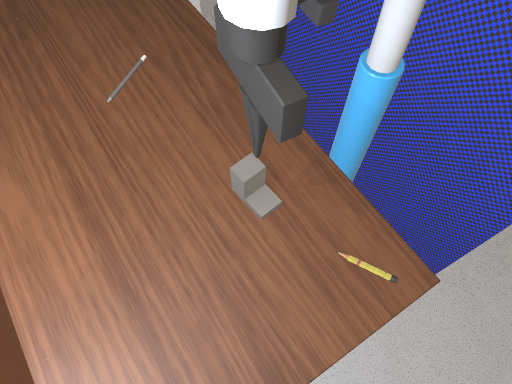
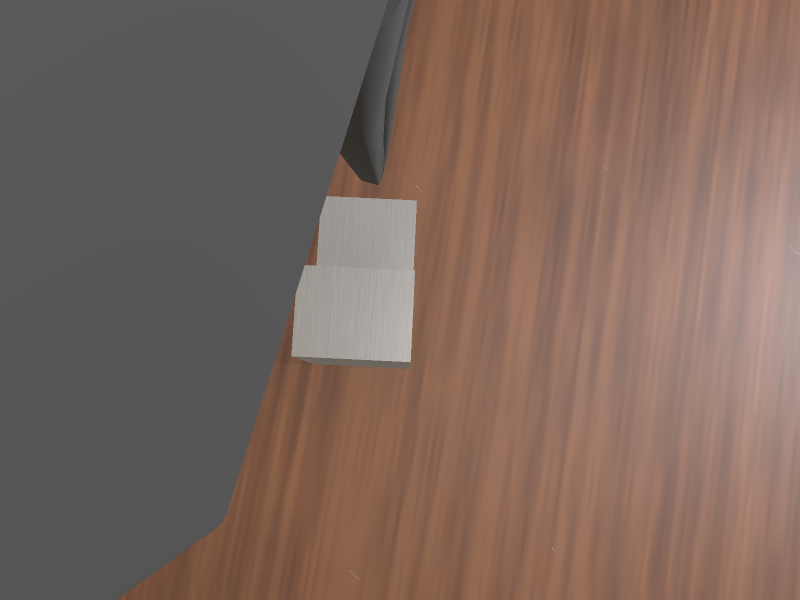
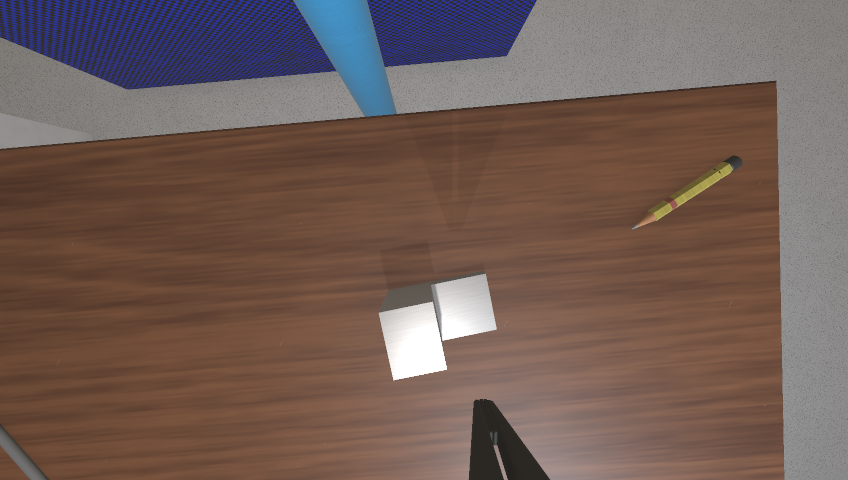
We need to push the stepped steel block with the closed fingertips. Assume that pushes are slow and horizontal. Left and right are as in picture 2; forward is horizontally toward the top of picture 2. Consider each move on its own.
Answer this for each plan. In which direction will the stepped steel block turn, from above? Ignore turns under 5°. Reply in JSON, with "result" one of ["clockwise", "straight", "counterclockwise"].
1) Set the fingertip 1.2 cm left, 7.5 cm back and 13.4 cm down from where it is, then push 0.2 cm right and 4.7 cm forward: {"result": "straight"}
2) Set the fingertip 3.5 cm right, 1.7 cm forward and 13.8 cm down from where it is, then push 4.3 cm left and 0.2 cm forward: {"result": "counterclockwise"}
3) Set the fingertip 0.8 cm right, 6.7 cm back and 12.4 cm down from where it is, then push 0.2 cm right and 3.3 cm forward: {"result": "counterclockwise"}
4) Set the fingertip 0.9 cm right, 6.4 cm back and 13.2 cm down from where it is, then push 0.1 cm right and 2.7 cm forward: {"result": "counterclockwise"}
